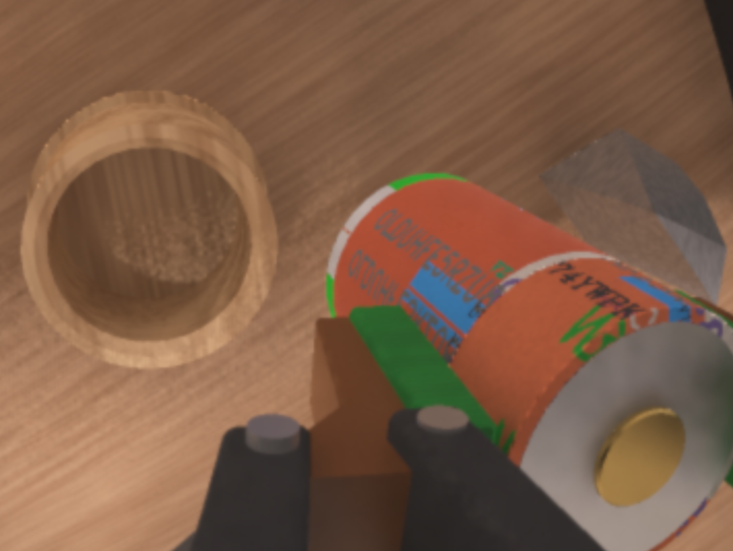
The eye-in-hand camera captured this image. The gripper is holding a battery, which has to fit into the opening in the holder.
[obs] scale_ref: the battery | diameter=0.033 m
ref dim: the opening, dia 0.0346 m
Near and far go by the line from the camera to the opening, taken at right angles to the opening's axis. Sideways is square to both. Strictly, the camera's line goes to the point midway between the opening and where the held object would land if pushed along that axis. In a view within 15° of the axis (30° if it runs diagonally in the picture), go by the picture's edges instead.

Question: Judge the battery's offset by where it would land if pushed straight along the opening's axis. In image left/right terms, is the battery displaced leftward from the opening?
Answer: No
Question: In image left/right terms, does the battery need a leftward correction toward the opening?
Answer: Yes
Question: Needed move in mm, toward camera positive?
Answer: 21 mm
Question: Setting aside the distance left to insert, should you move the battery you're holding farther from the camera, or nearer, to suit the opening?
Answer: Nearer
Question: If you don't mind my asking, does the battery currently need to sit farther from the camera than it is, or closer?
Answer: closer
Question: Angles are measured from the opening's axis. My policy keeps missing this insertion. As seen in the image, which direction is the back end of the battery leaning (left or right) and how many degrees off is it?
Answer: Right, 5 degrees
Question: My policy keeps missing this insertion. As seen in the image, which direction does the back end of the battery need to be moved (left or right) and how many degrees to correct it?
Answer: Left, 5 degrees
